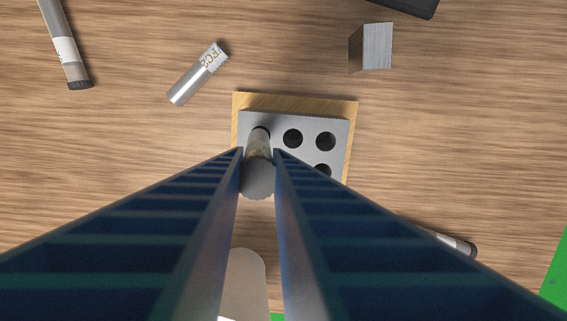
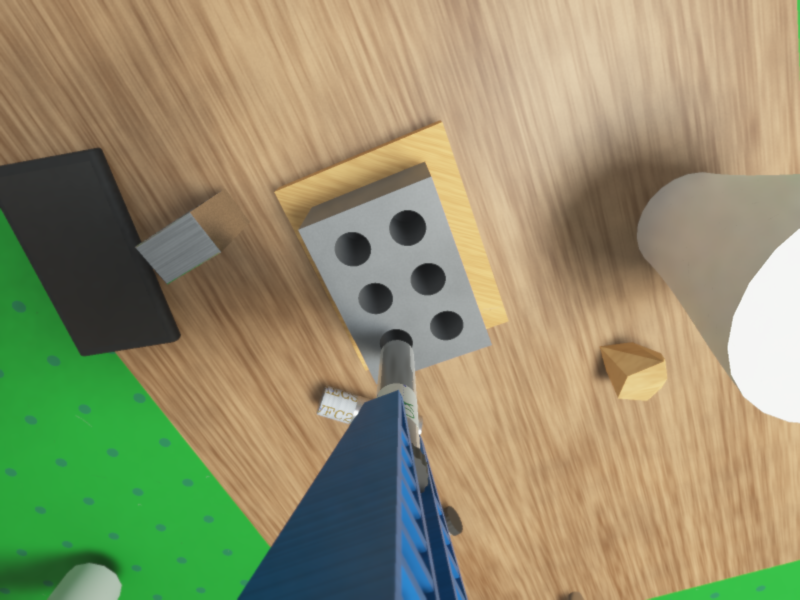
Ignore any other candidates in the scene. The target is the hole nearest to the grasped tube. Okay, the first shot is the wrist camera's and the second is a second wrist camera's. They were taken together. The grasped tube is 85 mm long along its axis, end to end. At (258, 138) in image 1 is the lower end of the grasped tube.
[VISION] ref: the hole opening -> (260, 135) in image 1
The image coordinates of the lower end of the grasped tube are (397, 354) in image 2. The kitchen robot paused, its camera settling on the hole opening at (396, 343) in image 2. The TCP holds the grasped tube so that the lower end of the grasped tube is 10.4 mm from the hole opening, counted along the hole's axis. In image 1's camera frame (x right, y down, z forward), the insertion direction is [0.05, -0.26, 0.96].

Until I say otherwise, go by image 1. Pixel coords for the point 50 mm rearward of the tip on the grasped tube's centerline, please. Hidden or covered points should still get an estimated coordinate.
(258, 157)
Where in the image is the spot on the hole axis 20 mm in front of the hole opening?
(256, 140)
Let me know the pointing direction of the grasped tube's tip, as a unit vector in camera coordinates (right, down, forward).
[-0.07, -0.29, 0.95]
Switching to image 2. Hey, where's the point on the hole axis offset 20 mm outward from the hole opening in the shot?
(396, 366)
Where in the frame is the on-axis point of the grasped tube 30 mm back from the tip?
(396, 386)
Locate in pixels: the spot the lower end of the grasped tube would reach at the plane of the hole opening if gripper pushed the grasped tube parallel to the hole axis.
(396, 343)
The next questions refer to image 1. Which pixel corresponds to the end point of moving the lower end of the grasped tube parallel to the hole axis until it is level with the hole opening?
(260, 136)
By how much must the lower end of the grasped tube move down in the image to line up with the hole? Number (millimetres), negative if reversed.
0
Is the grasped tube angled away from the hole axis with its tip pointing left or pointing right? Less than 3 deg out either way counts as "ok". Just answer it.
Left
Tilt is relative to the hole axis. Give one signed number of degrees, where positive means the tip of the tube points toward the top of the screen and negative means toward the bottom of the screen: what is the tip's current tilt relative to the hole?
2
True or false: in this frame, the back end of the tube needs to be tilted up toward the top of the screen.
True
